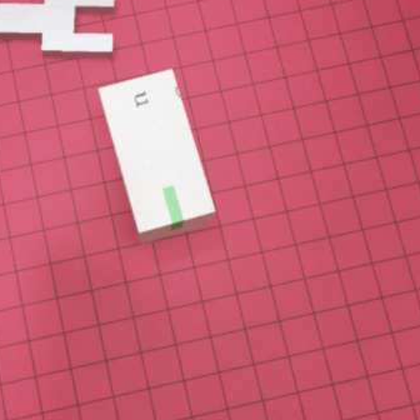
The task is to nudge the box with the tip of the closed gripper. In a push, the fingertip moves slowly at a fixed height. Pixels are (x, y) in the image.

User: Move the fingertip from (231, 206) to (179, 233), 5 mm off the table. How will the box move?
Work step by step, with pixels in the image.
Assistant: In the image, it goes mostly left.
The center of mass is at (155, 160). Projected to the push's height, it's at (155, 168).
The push's line passes below the center of mass.
Pushing left, below the center of mass, turns it clockwise.
Answer: It slides, and turns clockwise by about 25° (seen from above).
